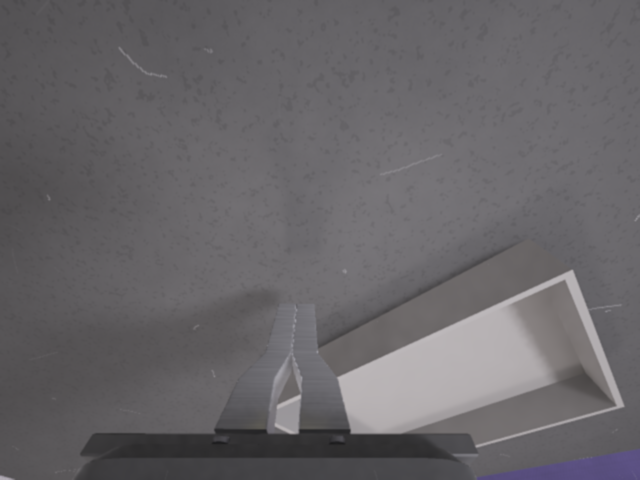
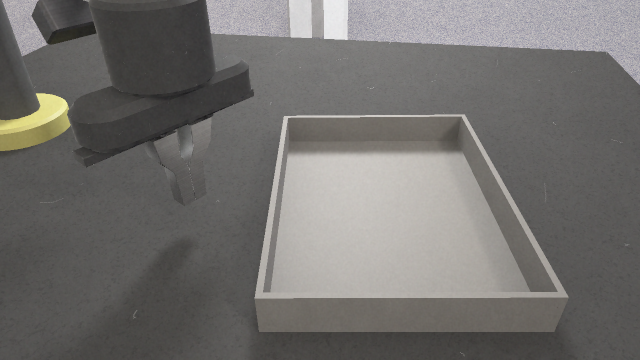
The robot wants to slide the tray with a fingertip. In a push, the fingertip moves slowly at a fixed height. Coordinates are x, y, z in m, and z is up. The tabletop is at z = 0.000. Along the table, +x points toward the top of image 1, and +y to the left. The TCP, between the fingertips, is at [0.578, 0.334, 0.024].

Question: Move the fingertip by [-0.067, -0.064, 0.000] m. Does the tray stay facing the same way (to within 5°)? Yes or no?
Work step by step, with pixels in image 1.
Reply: The push goes from [296, 312] to [395, 380].
In image 1, it goes mostly right.
The center of mass is at [426, 382]. Projected to the push's height, it's at [434, 405].
The push's line passes through the center of mass.
Pushing right, through the center of mass, slides it with almost no turn.
Answer: Yes

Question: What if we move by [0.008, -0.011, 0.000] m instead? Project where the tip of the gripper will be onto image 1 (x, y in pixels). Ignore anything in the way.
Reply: [317, 301]
